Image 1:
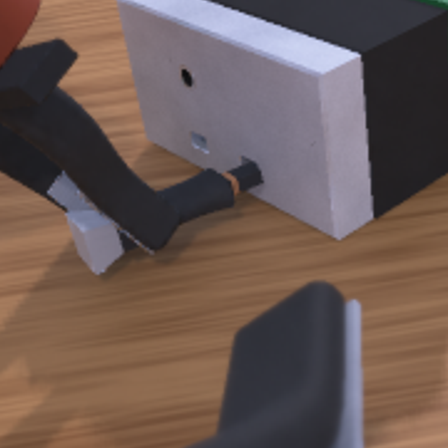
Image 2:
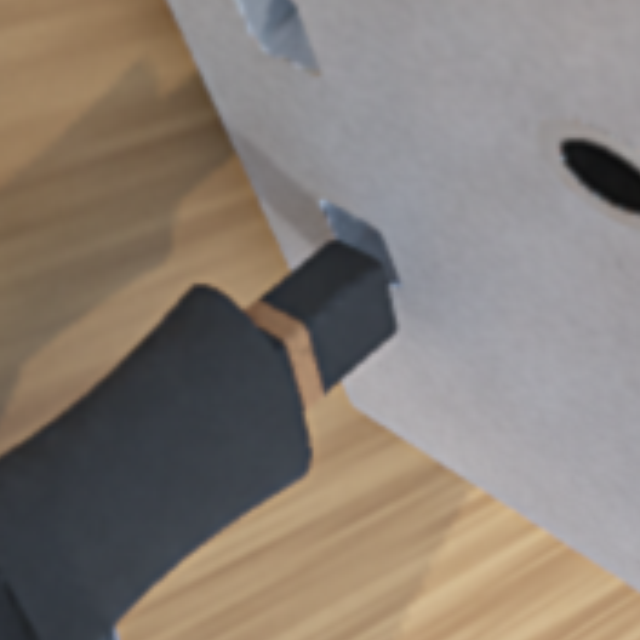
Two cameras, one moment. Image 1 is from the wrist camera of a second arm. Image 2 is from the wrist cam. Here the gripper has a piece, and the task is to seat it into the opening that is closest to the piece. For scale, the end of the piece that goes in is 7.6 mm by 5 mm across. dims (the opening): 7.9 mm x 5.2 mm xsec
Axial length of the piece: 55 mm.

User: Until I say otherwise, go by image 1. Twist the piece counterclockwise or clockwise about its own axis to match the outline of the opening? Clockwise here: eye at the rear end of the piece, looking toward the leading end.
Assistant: clockwise
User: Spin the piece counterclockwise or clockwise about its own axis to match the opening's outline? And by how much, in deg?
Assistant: clockwise, 7 degrees
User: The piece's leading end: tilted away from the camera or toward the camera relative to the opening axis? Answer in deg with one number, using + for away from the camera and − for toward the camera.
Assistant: -10
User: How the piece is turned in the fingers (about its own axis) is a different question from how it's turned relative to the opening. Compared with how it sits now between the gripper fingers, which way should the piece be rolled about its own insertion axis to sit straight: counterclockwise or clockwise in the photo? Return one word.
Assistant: counterclockwise
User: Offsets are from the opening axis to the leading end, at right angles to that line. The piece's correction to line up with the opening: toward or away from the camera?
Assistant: Away
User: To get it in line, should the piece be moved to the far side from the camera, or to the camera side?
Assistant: To the far side from the camera, 3.4 mm.
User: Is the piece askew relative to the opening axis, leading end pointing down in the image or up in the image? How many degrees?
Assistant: down, 6 degrees
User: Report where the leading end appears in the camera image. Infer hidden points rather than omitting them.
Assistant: (256, 172)
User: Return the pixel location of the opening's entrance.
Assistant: (249, 166)
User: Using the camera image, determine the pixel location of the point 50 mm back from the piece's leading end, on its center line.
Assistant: (98, 236)
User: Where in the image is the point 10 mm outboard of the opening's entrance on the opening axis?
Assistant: (223, 181)
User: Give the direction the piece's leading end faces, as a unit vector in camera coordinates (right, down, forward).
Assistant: [0.84, -0.37, 0.40]
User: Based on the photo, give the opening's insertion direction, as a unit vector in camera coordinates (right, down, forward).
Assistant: [0.71, -0.44, 0.55]
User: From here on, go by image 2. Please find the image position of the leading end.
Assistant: (365, 284)
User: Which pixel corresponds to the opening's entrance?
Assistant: (360, 244)
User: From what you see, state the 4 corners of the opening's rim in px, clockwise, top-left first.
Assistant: (318, 197), (379, 229), (402, 290), (343, 257)
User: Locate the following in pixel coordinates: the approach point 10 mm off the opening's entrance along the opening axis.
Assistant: (268, 344)
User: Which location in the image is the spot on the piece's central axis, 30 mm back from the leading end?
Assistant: (61, 540)
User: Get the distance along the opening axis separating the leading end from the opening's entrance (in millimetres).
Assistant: 0.9 mm
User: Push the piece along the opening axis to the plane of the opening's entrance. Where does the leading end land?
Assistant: (373, 275)
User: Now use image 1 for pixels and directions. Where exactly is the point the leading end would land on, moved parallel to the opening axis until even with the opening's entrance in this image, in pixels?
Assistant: (258, 171)
